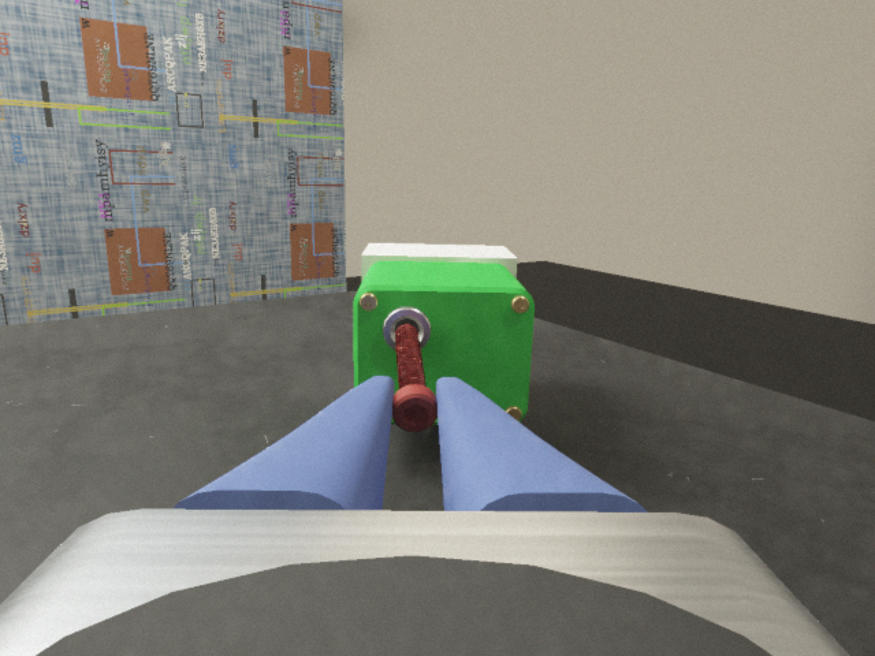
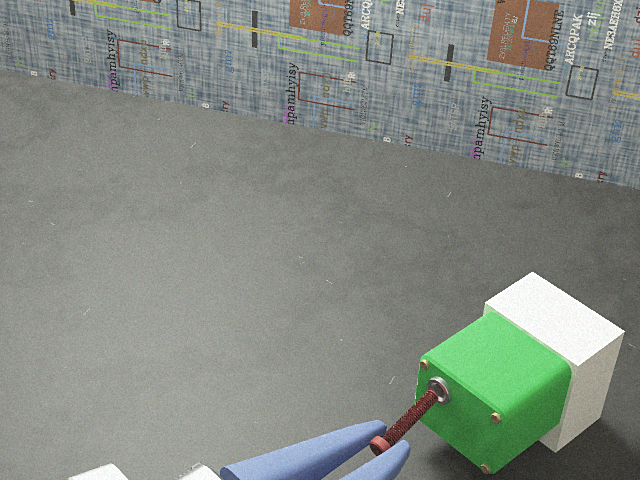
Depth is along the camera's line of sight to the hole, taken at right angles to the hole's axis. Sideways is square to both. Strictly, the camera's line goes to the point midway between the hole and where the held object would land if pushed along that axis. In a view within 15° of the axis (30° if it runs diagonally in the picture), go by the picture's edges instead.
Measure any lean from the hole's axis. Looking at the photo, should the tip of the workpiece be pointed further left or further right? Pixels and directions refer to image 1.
It should be pointed further right.
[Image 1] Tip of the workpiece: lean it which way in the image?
Right
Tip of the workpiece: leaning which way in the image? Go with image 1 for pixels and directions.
Left
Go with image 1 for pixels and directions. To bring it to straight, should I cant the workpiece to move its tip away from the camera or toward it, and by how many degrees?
Tip away from the camera, 11°
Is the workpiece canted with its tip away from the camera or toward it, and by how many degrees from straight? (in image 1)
Tip toward the camera, 11°
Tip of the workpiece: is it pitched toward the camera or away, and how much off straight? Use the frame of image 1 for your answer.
Toward, 11°
